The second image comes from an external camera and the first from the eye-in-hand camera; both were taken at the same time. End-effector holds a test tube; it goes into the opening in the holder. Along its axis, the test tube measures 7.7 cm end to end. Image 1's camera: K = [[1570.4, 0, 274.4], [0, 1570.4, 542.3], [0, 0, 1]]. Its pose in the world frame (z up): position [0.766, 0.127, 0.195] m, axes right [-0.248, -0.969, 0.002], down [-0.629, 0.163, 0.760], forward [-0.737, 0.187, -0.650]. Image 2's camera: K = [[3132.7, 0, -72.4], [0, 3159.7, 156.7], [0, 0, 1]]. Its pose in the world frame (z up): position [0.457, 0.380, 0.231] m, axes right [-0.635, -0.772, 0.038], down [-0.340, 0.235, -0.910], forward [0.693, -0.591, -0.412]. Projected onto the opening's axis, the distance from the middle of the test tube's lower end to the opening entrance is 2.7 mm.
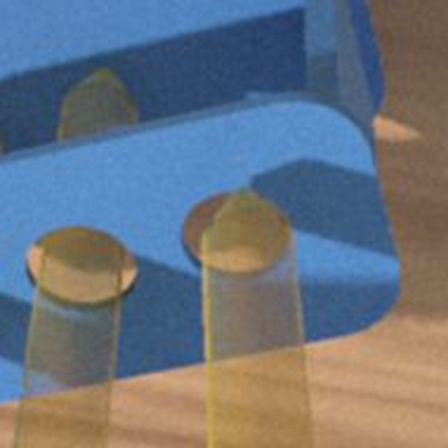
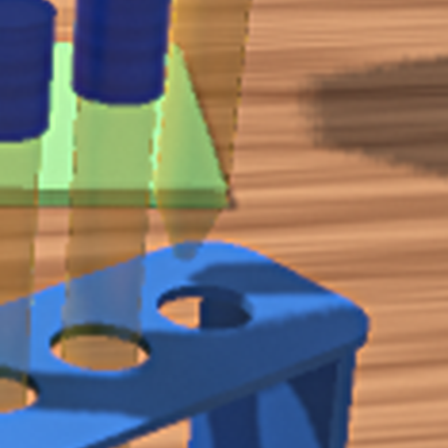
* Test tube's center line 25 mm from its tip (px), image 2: [207, 47]
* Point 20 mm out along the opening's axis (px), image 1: [233, 380]
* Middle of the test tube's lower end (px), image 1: [244, 195]
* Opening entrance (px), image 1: [236, 237]
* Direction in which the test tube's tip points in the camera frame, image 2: [-0.07, 0.93, 0.37]
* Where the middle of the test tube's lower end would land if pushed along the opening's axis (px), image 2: [181, 279]
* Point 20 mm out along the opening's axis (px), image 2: [219, 141]
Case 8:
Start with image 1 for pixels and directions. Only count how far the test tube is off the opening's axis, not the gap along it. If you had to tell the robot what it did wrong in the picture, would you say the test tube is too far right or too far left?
I'd say it's too far right.
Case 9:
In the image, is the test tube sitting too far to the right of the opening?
Yes
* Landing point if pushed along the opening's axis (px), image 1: [244, 177]
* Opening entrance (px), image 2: [206, 307]
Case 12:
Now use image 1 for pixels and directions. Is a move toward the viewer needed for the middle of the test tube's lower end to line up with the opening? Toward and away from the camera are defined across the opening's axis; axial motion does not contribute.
No
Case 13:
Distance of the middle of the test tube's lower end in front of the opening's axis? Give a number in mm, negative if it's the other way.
7.1
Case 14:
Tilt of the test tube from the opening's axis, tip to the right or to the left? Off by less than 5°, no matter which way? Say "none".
none
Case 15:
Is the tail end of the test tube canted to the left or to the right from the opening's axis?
Right
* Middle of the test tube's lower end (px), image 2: [183, 257]
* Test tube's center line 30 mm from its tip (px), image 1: [259, 419]
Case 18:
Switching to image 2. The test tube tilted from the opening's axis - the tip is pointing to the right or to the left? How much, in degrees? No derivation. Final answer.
Left, 2°
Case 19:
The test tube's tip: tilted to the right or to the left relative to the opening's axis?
Left
